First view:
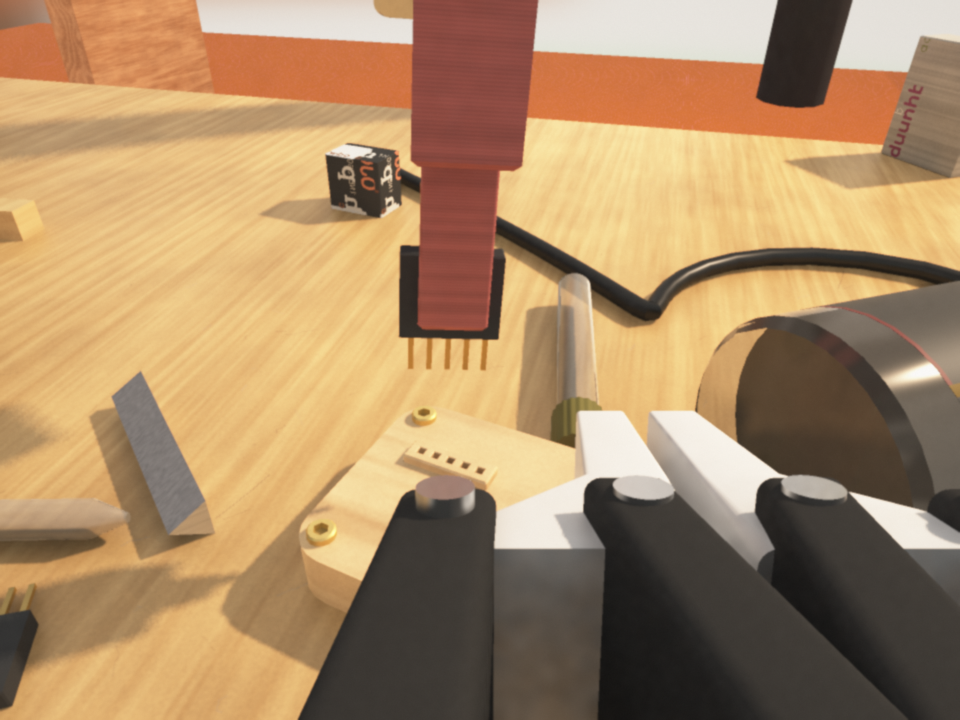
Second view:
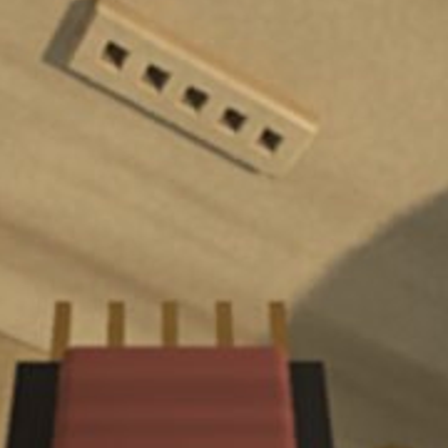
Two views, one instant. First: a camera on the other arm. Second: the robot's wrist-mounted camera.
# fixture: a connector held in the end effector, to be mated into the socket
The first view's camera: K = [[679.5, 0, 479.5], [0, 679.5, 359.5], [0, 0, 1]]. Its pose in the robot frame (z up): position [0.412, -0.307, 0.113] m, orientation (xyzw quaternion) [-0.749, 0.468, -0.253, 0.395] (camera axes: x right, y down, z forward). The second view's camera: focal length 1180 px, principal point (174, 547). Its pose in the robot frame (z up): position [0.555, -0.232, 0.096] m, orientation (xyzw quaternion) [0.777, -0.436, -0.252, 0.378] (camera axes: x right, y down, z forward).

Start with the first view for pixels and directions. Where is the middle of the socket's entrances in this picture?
(449, 460)
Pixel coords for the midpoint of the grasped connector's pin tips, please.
(446, 368)
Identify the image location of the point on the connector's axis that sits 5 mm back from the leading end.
(448, 345)
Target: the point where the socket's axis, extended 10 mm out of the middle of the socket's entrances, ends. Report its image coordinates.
(449, 423)
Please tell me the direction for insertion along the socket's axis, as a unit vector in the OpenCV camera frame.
[-0.01, 0.83, 0.56]
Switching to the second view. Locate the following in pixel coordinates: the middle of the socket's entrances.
(192, 100)
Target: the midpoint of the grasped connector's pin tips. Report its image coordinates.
(170, 308)
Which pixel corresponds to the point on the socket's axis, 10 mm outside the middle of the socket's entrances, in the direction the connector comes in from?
(185, 180)
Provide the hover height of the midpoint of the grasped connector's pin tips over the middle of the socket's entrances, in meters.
0.024 m
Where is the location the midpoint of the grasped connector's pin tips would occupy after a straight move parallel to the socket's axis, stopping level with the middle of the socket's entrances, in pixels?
(189, 98)
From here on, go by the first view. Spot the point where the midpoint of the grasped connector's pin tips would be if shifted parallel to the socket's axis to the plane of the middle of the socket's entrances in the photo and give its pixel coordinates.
(448, 459)
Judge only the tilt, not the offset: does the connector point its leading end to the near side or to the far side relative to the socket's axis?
Near side
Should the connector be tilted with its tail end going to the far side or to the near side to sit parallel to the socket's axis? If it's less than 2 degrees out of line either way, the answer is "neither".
Near side
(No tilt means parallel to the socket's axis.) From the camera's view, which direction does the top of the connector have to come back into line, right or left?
Left
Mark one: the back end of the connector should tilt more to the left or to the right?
left
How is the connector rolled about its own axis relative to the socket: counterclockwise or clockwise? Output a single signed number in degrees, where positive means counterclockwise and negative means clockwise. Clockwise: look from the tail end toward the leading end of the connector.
+30
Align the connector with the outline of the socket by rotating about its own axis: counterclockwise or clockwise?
Clockwise
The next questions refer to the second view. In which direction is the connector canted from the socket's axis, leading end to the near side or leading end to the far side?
Far side
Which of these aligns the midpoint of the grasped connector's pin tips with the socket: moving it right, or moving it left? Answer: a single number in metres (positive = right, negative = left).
0.000
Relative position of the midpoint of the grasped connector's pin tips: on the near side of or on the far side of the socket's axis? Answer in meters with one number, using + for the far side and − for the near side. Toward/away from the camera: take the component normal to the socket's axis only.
0.000
